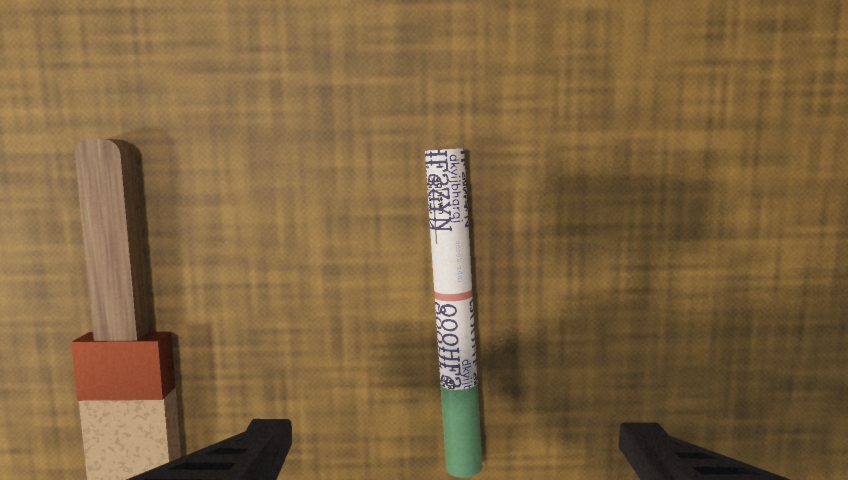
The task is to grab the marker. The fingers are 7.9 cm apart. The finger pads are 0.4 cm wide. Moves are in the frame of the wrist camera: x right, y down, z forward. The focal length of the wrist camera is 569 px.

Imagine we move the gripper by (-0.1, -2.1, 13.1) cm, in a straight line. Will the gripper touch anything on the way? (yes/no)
yes
